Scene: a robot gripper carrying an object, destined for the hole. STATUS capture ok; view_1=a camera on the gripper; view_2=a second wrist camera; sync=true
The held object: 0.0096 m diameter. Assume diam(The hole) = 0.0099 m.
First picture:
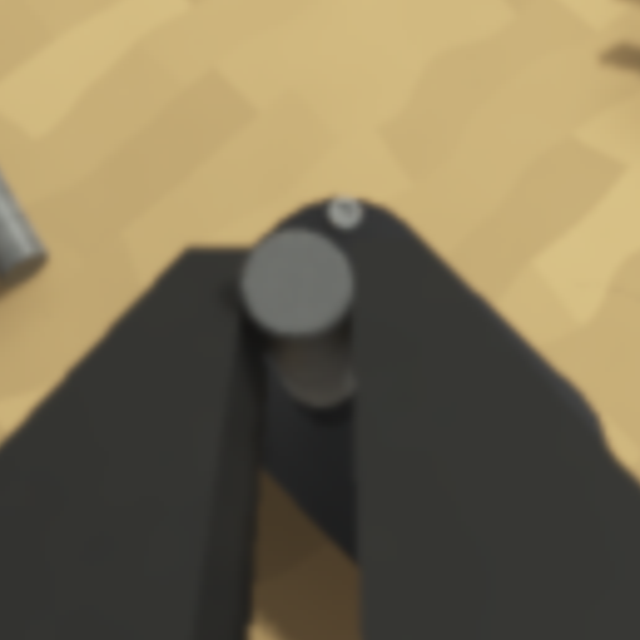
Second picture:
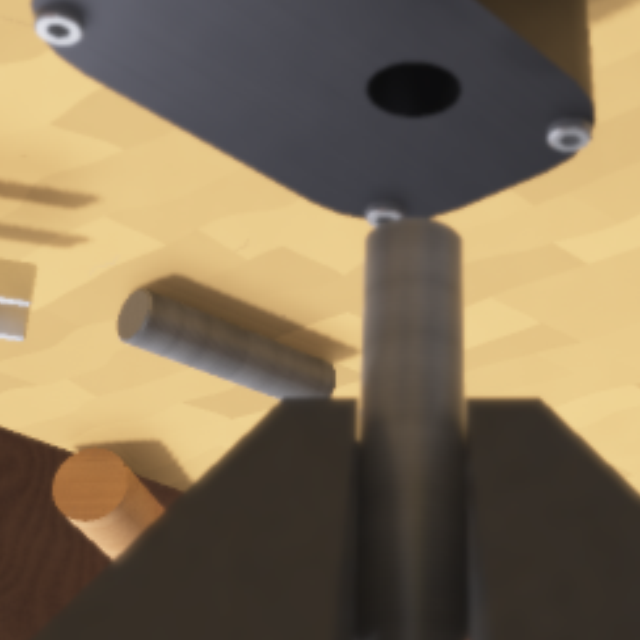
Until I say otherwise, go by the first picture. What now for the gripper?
It's lined up and straight, so guide it straight in.

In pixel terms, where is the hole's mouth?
[328, 390]

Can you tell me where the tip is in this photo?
[320, 367]

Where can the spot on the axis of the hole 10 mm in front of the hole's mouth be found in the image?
[324, 378]

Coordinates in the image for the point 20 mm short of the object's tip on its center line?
[310, 334]

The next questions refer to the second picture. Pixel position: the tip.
[413, 239]

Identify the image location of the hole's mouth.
[413, 90]

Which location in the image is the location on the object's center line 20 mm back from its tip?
[412, 432]

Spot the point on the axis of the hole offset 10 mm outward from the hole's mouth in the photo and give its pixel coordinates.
[413, 172]

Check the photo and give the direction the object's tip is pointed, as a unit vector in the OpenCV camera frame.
[0.01, -0.89, 0.46]

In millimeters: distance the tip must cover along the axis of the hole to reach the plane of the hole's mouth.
17.6 mm

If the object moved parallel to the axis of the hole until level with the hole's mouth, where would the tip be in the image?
[414, 91]

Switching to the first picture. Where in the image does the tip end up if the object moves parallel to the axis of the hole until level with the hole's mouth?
[328, 389]
